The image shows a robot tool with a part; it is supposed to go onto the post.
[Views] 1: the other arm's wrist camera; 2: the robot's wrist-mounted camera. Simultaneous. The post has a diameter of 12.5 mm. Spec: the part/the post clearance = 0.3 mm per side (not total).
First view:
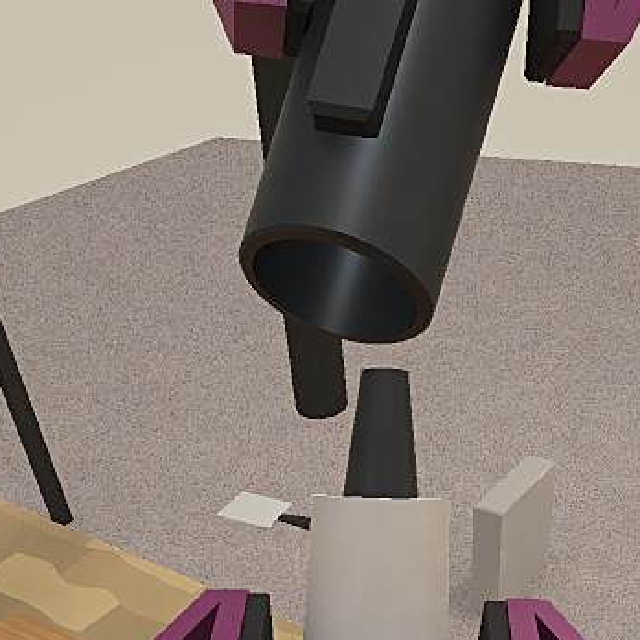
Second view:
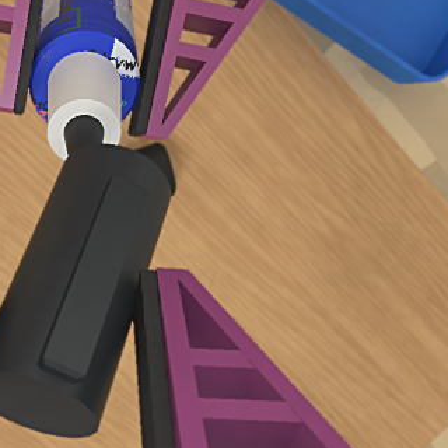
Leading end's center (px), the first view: [334, 293]
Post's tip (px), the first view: [385, 371]
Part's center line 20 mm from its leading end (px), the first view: [405, 51]
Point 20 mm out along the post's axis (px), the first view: [395, 86]
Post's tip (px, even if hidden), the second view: [83, 169]
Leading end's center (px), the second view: [115, 185]
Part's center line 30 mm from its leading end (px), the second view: [43, 377]
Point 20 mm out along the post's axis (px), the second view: [83, 262]
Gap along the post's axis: 5.3 mm
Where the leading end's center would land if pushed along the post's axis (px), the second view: [114, 163]
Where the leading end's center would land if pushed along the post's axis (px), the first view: [333, 366]
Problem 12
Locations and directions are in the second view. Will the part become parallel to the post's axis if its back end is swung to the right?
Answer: Yes
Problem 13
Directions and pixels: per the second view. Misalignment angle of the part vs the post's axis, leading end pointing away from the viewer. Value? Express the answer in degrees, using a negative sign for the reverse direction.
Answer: -12
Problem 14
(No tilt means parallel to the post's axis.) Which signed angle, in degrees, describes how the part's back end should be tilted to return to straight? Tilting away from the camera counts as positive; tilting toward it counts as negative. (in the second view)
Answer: -12°
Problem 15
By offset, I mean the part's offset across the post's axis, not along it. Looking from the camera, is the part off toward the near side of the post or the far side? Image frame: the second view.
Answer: Near side
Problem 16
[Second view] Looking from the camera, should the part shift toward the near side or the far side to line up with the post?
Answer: Far side
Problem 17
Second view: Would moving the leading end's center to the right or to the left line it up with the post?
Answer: Left
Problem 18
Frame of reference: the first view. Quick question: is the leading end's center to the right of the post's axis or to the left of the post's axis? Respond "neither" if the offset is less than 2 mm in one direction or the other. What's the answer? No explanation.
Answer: Left
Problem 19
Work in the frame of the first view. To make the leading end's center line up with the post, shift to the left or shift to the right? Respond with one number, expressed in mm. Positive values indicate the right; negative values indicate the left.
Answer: 4.1
